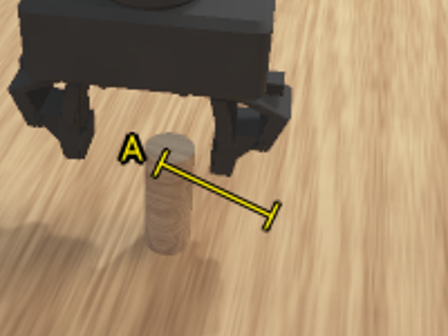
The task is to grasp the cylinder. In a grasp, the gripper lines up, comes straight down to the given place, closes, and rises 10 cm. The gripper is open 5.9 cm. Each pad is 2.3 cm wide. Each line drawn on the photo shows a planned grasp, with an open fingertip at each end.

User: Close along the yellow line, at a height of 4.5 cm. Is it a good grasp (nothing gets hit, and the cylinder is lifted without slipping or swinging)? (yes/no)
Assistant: no
